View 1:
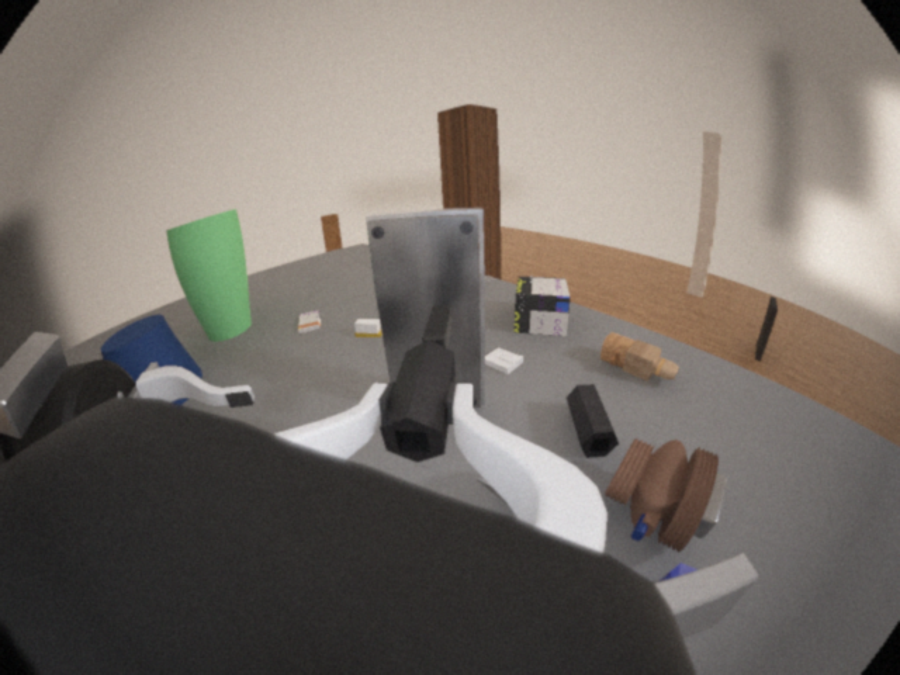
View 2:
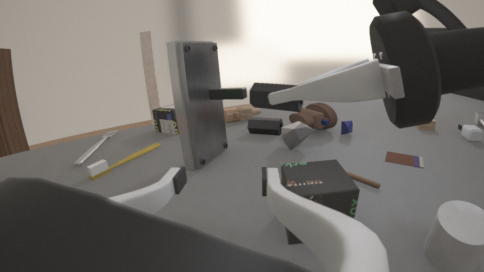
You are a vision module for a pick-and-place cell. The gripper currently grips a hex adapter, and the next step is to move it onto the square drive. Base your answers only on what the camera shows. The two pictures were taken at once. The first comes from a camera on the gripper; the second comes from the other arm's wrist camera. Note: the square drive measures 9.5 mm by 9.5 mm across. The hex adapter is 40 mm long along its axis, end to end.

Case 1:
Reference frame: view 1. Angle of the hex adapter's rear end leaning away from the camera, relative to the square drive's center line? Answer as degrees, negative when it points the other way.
4
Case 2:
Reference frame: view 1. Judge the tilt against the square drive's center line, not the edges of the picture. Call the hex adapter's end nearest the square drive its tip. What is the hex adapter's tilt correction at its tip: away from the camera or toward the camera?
The tip needs 4° away from the camera.
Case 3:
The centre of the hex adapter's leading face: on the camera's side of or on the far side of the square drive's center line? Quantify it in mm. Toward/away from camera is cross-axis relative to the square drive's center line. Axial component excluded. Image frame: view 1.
1.7 mm to the far side
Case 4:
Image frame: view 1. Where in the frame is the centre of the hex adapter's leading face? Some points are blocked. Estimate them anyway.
(431, 362)
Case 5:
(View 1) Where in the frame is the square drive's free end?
(433, 348)
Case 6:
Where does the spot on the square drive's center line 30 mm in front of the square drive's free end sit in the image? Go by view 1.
(422, 392)
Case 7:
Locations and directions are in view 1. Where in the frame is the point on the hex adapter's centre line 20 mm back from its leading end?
(423, 396)
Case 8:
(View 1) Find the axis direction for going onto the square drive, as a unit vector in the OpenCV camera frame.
[0.08, -0.47, 0.88]
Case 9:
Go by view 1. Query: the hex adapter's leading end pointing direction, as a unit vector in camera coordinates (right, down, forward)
[0.10, -0.54, 0.84]
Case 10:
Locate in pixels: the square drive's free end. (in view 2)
(245, 93)
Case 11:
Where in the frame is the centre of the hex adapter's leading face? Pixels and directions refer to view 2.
(254, 95)
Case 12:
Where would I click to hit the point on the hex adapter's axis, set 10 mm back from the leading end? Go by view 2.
(265, 95)
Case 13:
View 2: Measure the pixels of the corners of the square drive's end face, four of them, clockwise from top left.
(242, 89), (246, 88), (247, 96), (243, 98)
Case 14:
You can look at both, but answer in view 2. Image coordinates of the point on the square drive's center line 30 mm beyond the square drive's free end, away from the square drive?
(278, 92)
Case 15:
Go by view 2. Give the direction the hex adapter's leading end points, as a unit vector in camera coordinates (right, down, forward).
[-0.89, -0.14, 0.43]
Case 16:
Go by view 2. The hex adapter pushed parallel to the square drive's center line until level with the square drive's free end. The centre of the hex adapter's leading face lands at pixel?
(245, 95)
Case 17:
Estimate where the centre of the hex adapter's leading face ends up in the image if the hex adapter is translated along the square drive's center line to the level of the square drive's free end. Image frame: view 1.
(433, 351)
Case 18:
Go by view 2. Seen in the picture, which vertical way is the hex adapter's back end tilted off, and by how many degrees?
Down, 4°
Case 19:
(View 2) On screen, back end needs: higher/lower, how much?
Higher, 4°
